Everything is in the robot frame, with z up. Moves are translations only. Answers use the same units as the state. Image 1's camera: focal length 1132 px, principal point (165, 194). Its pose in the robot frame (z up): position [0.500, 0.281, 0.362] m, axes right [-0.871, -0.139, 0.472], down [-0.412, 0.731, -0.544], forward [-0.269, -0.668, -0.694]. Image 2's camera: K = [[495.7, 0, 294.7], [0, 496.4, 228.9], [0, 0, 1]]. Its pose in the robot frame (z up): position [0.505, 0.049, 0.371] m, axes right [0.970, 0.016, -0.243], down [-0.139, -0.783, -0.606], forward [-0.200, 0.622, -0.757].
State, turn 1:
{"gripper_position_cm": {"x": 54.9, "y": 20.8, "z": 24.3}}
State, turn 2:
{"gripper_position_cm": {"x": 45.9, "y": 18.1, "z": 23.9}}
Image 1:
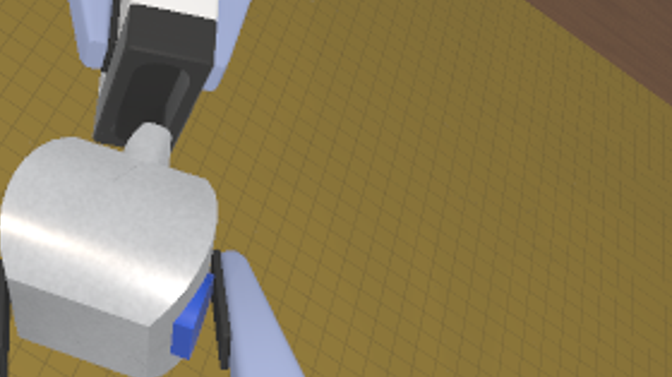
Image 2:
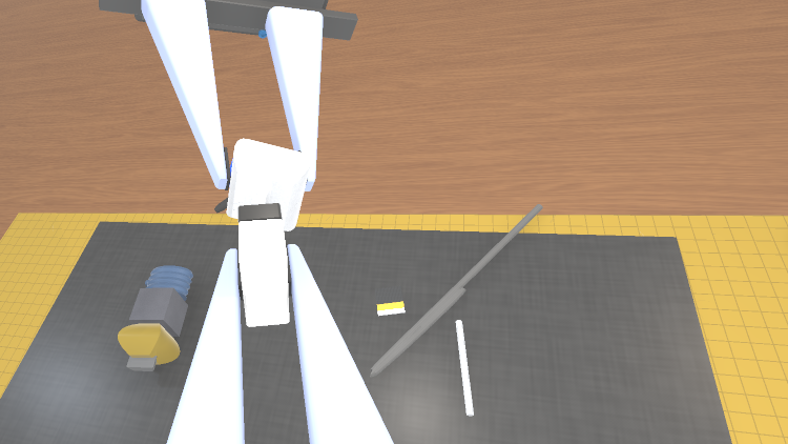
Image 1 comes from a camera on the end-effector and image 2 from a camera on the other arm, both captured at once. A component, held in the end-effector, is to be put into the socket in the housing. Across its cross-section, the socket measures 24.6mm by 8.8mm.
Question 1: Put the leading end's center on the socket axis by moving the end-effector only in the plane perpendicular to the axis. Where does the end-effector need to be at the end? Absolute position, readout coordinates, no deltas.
{"x": 45.9, "y": 18.0, "z": 23.6}
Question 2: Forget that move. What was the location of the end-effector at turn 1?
{"x": 54.9, "y": 20.8, "z": 24.3}
